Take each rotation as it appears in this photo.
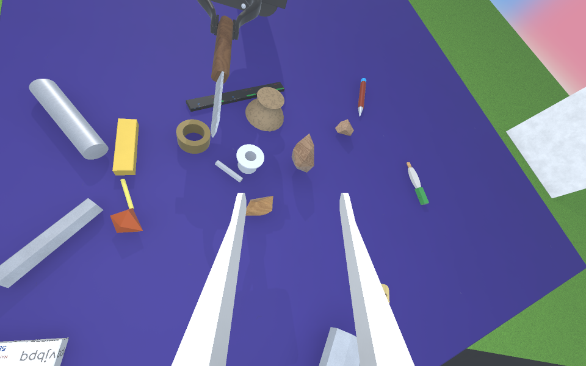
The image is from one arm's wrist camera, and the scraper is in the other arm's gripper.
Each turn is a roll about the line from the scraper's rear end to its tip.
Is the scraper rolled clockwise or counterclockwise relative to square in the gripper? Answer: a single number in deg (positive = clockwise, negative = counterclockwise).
17

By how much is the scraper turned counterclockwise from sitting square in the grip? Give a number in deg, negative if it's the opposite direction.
-17
